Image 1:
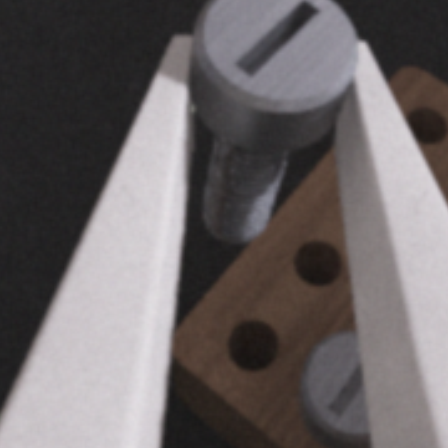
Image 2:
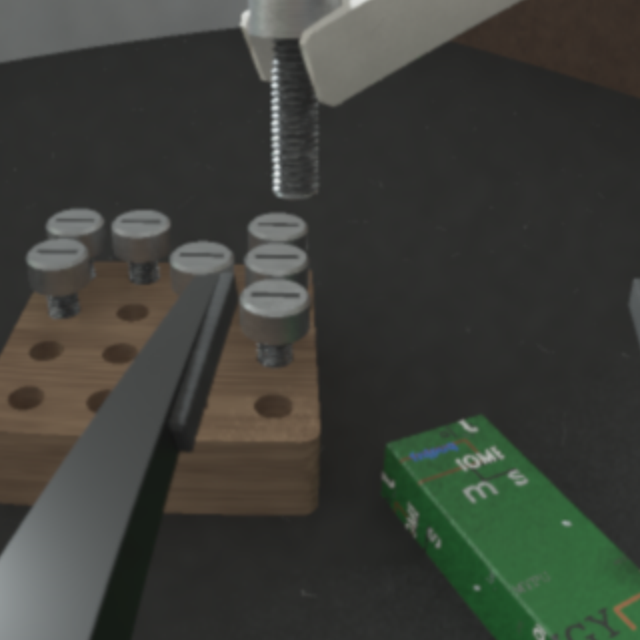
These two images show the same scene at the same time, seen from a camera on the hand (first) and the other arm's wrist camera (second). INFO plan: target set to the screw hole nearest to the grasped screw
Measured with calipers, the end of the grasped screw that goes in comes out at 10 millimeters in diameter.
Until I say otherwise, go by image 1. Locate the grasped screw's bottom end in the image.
(234, 214)
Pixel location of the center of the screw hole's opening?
(253, 345)
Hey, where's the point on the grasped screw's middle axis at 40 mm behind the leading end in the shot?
(273, 58)
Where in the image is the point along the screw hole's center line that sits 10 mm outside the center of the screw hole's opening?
(255, 326)
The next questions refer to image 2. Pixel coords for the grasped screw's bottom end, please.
(296, 192)
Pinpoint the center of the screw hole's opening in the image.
(274, 406)
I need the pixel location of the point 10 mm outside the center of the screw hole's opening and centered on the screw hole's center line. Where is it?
(273, 374)
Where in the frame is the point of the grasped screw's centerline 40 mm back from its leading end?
(295, 6)
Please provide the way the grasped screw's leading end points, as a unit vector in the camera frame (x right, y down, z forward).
[-0.04, 0.92, 0.39]
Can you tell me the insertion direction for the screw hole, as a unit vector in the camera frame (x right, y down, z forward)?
[-0.10, 0.89, 0.45]
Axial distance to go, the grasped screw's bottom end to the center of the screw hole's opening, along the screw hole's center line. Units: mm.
60 mm
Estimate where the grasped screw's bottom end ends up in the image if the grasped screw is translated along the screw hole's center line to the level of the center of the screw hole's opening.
(291, 412)
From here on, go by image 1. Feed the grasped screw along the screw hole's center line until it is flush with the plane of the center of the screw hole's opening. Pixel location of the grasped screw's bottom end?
(229, 354)
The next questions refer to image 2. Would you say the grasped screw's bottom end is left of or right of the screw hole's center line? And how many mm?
Right, 4 mm
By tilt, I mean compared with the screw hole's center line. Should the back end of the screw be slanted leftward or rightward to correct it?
It should be slanted rightward.
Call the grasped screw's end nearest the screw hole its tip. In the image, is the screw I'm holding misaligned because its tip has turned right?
Yes
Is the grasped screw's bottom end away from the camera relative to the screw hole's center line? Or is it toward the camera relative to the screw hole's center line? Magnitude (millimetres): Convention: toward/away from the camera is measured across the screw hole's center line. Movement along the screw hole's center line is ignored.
Toward, 3 mm
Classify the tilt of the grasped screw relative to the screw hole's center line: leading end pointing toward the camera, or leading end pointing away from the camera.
Toward
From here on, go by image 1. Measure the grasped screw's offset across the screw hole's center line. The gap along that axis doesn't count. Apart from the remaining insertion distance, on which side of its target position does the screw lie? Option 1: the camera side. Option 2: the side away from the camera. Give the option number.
1
